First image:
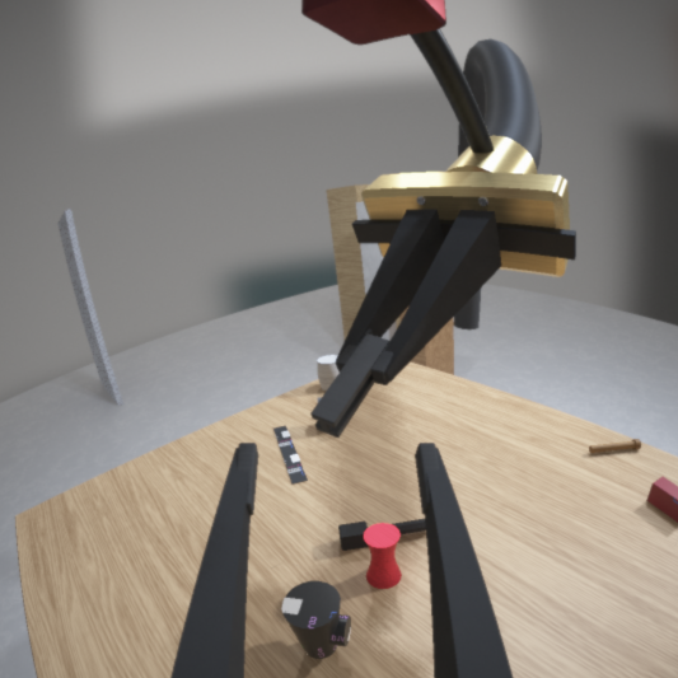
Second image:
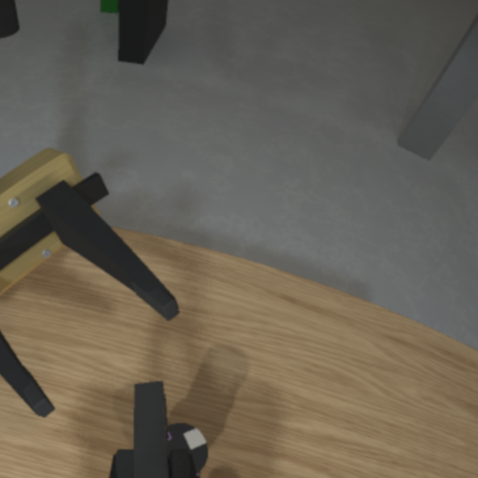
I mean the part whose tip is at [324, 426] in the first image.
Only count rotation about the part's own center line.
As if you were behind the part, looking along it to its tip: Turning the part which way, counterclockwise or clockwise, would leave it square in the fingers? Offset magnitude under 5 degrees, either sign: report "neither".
clockwise
